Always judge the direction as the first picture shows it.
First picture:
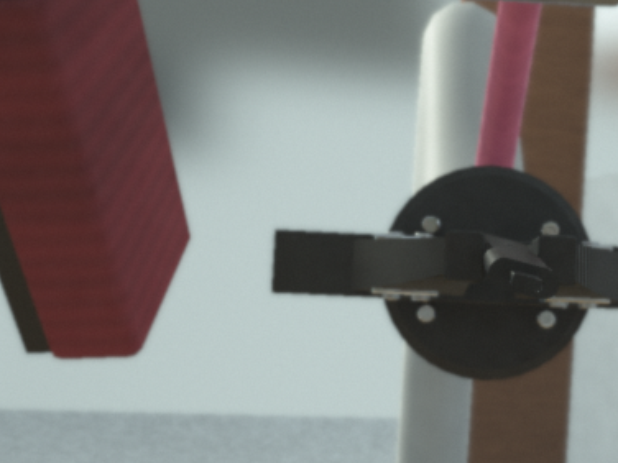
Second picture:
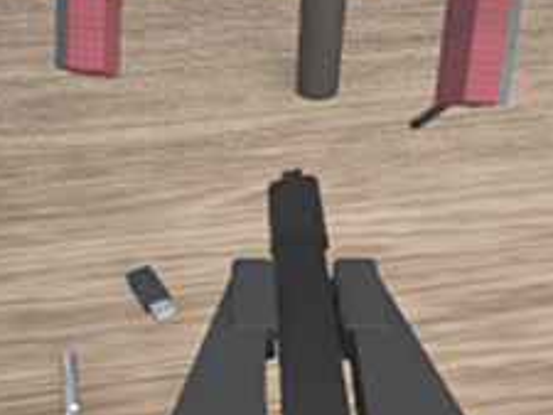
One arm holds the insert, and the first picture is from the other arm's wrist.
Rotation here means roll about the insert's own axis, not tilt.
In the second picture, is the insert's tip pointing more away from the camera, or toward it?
away
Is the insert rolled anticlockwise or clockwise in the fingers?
clockwise
